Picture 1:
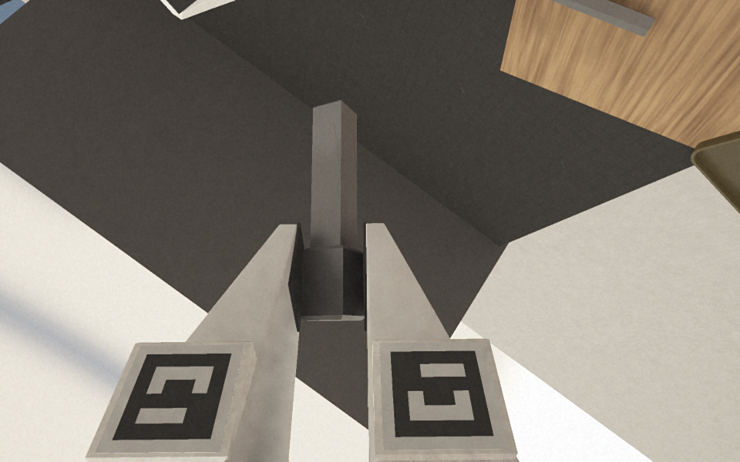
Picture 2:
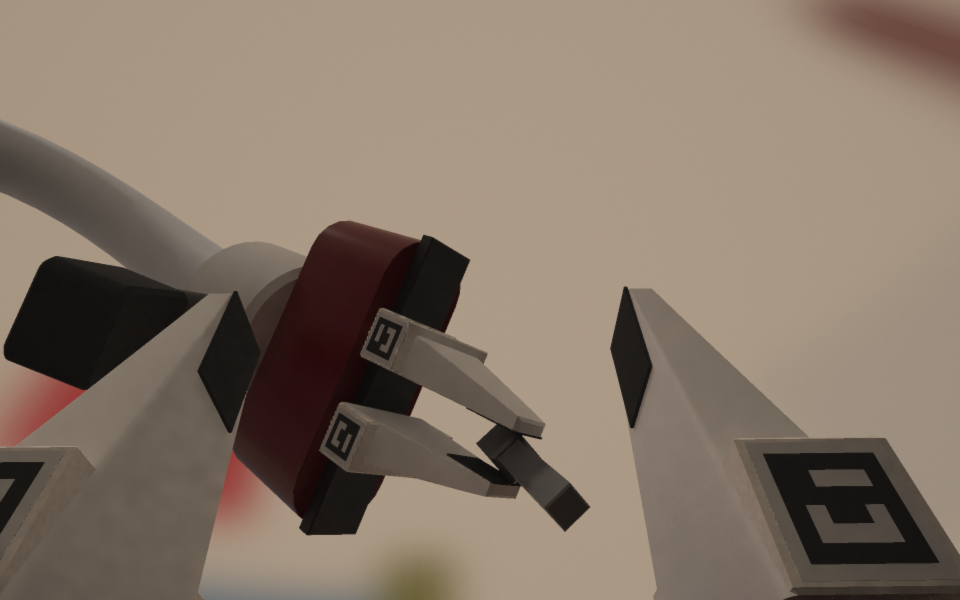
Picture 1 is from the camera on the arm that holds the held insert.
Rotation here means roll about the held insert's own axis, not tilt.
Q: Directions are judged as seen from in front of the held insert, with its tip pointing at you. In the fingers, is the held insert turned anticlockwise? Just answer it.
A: no
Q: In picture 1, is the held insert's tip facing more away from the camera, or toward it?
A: away
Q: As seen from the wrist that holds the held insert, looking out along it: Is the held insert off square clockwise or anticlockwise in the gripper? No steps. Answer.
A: anticlockwise
